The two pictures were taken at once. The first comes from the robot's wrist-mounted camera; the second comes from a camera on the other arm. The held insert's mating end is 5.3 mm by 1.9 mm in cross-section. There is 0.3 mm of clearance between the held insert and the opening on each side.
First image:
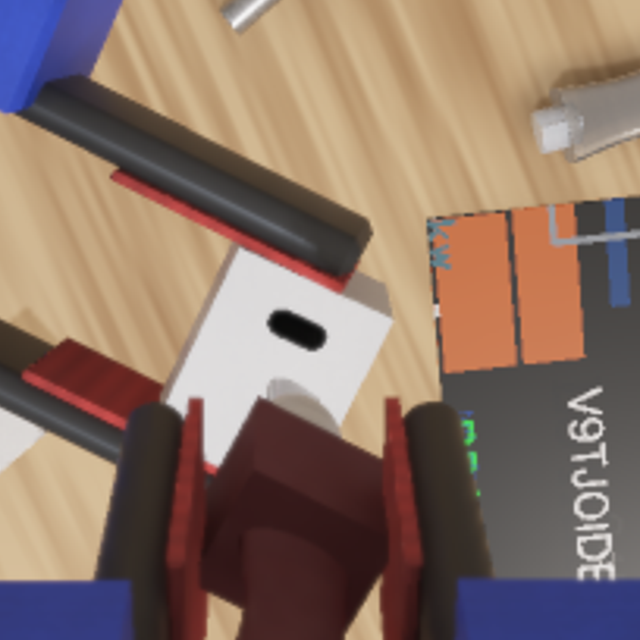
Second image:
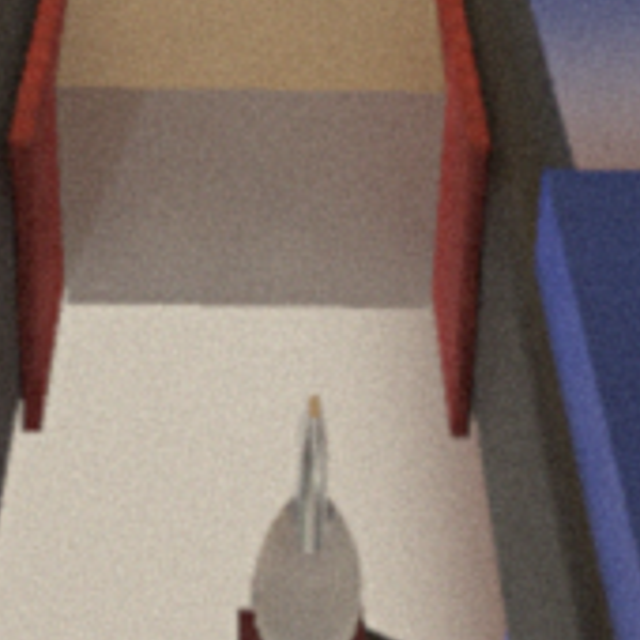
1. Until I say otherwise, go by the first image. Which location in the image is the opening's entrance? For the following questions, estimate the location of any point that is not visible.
(297, 329)

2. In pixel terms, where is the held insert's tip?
(294, 386)

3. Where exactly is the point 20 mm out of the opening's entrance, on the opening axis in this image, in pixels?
(297, 384)

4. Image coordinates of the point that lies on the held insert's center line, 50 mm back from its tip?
(294, 596)

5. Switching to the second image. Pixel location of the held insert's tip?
(314, 406)

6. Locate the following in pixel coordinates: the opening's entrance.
(340, 217)

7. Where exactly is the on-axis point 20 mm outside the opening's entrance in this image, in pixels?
(330, 445)

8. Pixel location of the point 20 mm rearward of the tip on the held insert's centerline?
(306, 607)

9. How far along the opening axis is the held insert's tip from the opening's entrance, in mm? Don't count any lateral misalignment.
17 mm

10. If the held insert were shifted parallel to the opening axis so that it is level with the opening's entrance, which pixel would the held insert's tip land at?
(321, 215)

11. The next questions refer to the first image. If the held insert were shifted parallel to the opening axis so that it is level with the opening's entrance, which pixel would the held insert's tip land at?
(293, 340)

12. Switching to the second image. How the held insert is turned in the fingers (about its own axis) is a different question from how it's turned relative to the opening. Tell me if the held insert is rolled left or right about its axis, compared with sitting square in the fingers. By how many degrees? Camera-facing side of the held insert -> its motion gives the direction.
right, 28 degrees

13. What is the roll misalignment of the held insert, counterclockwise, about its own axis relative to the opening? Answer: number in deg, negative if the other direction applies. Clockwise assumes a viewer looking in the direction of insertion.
-3
